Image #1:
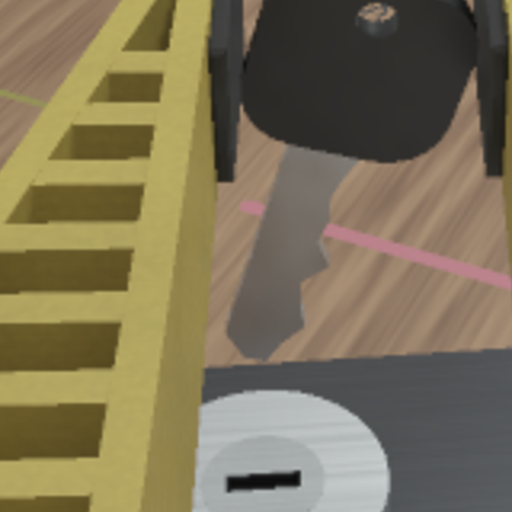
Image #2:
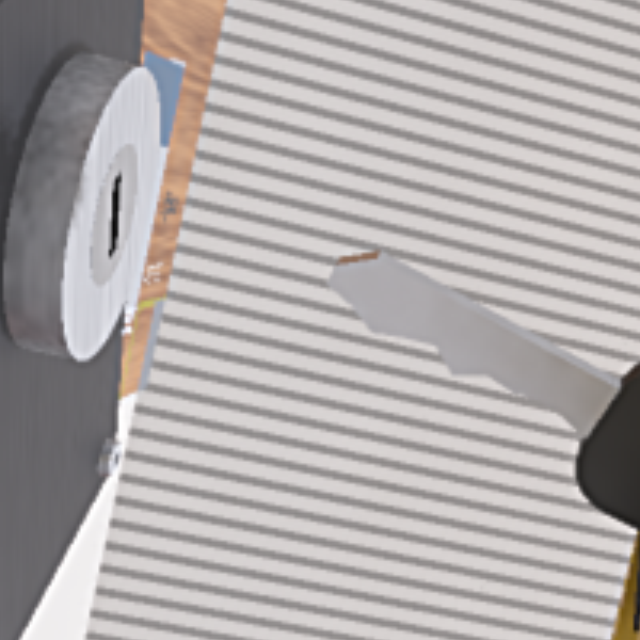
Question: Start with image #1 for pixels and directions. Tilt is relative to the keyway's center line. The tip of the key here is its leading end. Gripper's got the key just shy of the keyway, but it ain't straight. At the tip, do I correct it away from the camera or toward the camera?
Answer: Toward

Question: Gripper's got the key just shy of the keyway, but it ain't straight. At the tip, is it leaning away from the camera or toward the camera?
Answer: Away

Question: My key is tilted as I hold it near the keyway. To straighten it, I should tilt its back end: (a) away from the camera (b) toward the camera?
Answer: a

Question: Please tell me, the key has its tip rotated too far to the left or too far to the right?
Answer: Too far to the left.

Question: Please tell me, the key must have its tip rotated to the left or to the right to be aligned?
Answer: To the right.

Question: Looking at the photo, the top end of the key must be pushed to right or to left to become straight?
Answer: left
